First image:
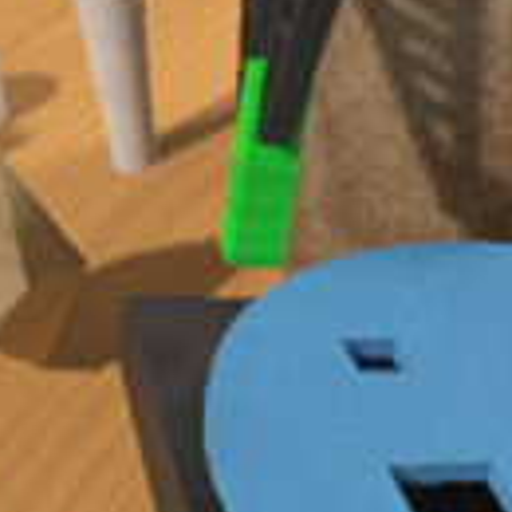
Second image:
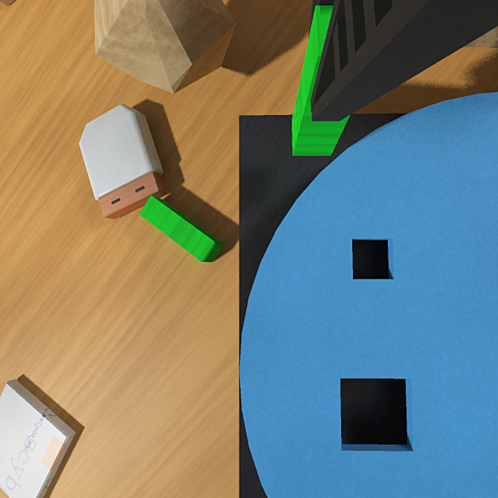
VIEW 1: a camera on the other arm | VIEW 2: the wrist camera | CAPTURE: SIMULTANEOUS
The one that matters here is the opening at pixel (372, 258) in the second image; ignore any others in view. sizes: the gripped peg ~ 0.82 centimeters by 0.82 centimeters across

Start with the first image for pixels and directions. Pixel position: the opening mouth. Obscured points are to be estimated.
[378, 355]

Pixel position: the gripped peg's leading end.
[248, 259]

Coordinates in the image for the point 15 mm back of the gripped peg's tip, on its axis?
[263, 167]

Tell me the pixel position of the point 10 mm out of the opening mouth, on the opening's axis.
[392, 294]

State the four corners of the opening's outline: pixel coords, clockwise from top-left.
[340, 338], [396, 339], [416, 372], [358, 372]

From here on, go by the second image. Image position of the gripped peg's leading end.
[310, 139]

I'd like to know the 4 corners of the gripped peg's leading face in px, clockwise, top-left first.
[293, 124], [326, 124], [328, 154], [294, 154]

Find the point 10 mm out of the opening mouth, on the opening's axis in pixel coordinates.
[389, 257]

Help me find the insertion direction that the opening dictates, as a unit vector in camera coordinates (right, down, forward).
[0.03, 0.06, 1.00]

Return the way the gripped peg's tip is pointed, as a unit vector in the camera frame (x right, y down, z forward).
[0.00, 0.21, 0.98]

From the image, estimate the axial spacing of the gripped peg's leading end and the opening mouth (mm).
0.8 mm

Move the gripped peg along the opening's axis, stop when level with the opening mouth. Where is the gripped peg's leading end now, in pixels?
[310, 140]

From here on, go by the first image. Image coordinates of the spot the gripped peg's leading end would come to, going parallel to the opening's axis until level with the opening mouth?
[248, 263]

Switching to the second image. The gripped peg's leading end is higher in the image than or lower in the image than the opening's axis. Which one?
higher

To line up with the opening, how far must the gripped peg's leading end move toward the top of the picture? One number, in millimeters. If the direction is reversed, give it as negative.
-26.1

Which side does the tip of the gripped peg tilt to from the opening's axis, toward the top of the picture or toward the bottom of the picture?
down

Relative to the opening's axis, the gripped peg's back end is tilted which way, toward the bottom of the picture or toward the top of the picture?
up

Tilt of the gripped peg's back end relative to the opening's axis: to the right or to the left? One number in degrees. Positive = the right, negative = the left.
2

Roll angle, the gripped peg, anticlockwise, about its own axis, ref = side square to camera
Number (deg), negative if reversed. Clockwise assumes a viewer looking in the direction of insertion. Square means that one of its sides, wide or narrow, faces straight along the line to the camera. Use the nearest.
19

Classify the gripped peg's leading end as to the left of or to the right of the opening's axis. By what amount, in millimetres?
left, 13.1 mm

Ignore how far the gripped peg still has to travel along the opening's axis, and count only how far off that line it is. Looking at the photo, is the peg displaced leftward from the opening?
Yes

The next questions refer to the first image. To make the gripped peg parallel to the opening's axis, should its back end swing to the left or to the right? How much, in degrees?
right, 2°

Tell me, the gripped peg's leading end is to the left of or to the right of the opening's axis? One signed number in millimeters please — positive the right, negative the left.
-21.7

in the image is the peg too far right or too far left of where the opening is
too far left
